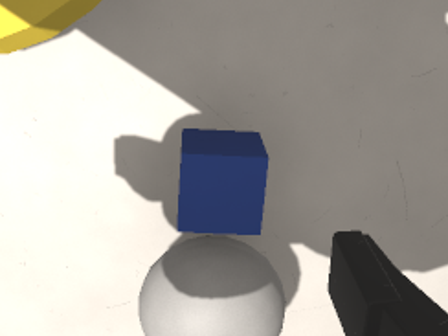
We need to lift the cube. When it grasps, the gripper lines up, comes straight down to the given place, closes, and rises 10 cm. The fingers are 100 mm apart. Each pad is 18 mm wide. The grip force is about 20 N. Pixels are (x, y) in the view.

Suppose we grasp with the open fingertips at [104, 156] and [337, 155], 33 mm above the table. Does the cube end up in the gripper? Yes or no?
Yes
